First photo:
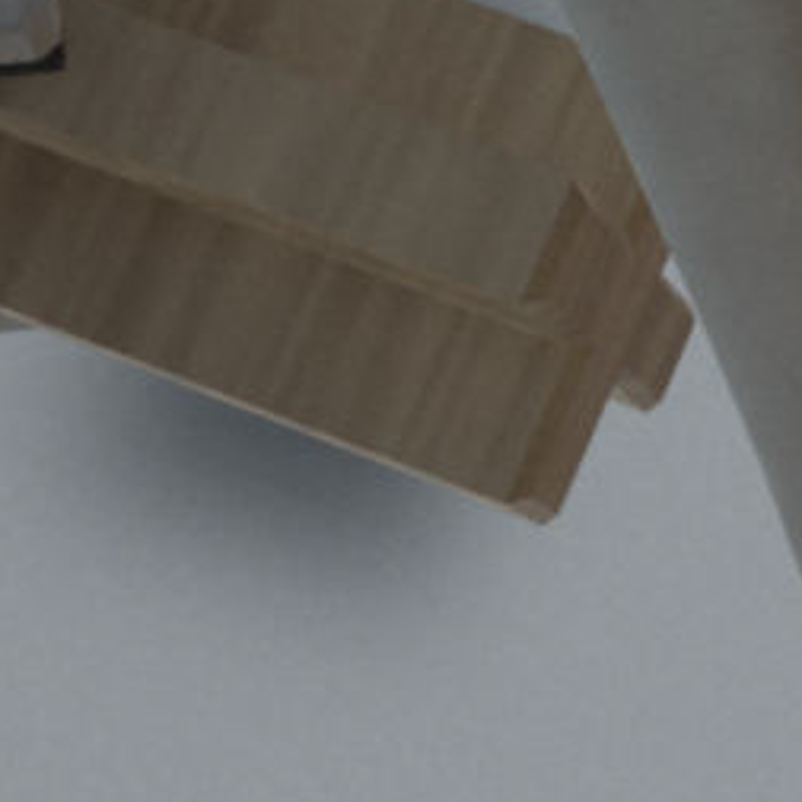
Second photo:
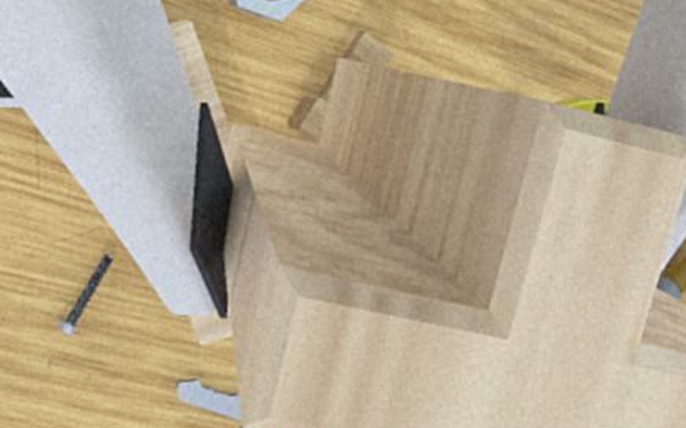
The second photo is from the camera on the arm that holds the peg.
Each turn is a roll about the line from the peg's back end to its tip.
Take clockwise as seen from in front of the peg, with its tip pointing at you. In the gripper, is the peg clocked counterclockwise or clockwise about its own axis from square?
counterclockwise

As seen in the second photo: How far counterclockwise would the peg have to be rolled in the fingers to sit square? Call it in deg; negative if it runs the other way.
14
